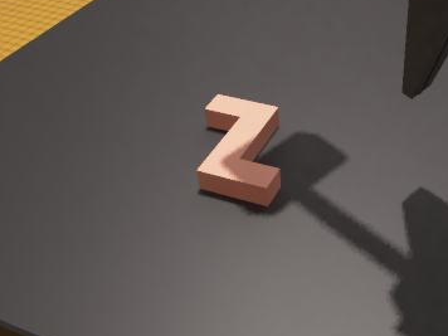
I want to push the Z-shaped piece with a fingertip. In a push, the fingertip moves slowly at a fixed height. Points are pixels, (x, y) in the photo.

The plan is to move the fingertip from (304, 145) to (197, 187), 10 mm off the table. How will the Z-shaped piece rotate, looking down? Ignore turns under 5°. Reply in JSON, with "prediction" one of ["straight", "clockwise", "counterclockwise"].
{"prediction": "clockwise"}
